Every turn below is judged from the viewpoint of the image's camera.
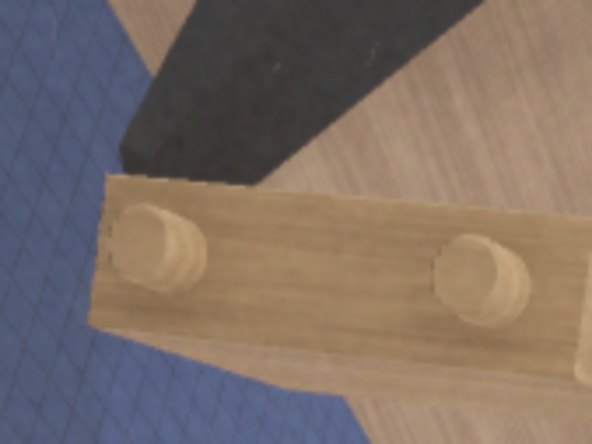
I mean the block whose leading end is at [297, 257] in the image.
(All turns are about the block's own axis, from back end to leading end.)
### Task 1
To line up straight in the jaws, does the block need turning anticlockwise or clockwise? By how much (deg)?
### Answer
Clockwise, 15°
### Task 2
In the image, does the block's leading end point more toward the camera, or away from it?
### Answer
Toward
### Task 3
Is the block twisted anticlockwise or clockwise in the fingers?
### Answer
Anticlockwise
